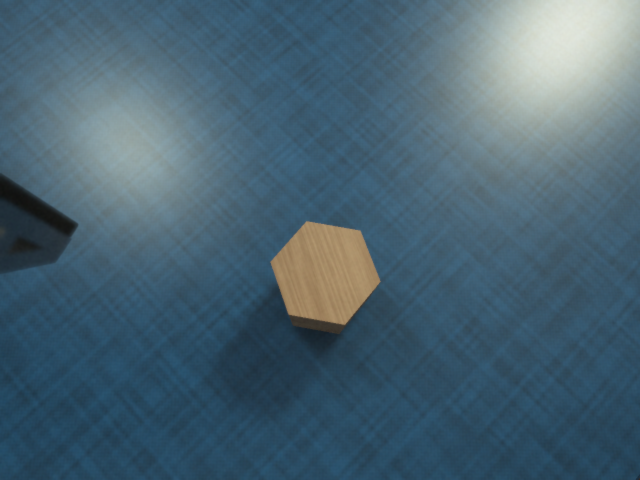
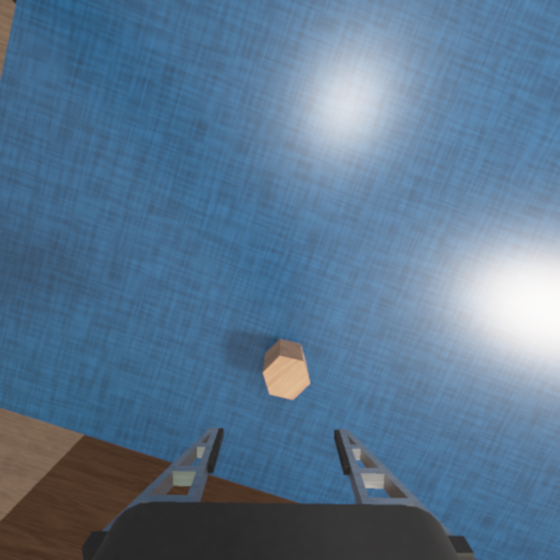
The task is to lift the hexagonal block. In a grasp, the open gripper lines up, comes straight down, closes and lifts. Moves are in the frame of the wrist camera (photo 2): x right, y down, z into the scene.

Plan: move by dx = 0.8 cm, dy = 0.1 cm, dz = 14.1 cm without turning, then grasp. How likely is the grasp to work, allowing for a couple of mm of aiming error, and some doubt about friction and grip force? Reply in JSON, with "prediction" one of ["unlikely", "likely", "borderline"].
{"prediction": "borderline"}

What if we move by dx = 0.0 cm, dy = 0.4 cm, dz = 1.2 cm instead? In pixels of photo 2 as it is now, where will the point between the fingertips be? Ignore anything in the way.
(278, 430)

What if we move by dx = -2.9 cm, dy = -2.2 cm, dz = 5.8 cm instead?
(235, 357)

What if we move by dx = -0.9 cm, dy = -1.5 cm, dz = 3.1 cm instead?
(264, 380)

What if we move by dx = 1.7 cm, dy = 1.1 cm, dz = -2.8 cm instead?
(322, 493)
